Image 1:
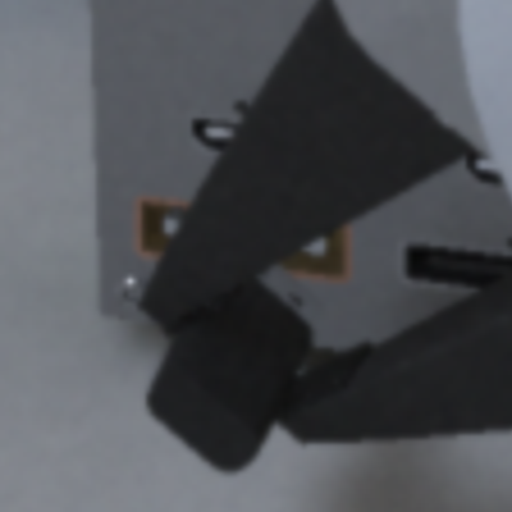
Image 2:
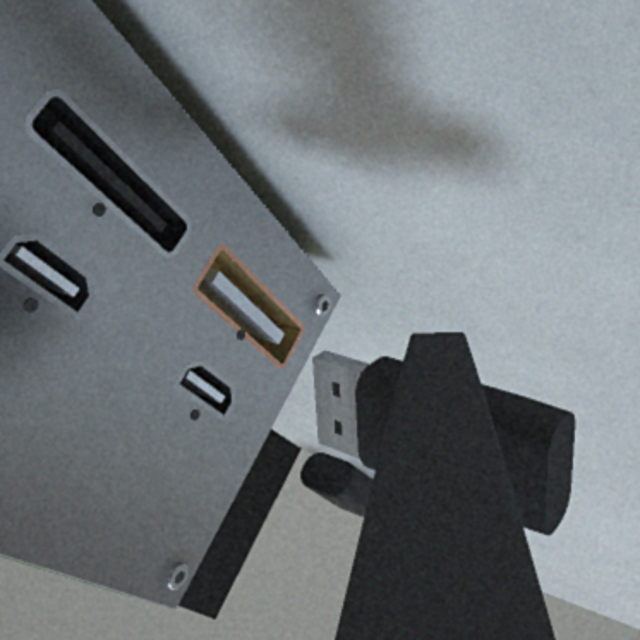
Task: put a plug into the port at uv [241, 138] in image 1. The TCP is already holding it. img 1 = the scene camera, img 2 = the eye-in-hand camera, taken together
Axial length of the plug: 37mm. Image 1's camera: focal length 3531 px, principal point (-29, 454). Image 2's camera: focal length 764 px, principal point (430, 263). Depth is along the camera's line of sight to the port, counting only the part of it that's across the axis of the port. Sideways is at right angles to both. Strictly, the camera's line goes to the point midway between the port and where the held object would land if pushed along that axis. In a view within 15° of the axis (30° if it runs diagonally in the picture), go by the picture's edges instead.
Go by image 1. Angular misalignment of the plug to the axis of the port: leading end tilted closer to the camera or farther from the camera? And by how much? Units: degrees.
farther, 1 degree
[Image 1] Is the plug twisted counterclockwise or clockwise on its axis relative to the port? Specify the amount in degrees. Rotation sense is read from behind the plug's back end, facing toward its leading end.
clockwise, 40 degrees
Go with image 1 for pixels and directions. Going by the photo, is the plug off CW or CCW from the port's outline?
It's off 40° CW.
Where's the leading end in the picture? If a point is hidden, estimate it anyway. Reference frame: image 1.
(275, 279)
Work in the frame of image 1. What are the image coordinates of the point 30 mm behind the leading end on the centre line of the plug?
(217, 394)
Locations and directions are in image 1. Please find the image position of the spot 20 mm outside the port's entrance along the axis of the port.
(202, 205)
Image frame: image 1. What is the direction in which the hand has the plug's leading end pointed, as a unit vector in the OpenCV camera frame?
[0.31, -0.52, 0.79]
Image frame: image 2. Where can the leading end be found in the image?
(324, 394)
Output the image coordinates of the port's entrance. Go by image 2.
(209, 388)
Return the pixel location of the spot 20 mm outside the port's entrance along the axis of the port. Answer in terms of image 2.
(294, 419)
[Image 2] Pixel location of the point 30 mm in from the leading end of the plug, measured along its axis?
(507, 456)
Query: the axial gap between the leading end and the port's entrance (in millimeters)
33 mm
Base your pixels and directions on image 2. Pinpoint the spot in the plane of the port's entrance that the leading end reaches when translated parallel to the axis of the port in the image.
(169, 342)
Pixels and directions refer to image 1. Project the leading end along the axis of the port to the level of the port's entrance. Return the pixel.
(336, 163)
